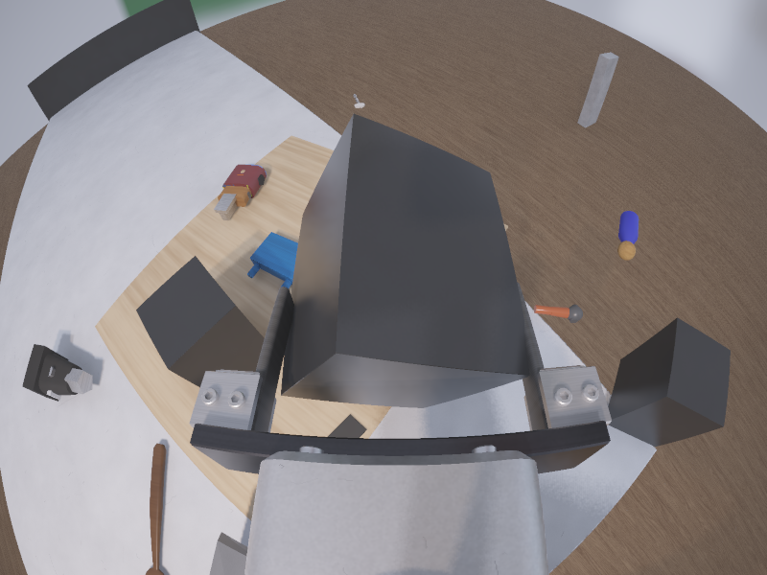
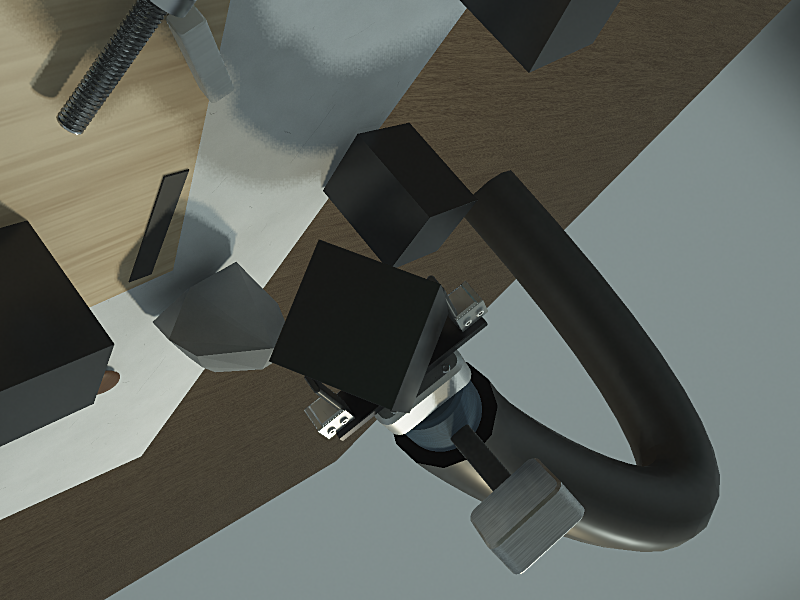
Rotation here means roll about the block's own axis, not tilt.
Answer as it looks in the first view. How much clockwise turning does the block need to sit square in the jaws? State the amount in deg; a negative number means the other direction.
-30
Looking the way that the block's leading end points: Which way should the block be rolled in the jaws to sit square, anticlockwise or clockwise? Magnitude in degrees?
Anticlockwise, 30°
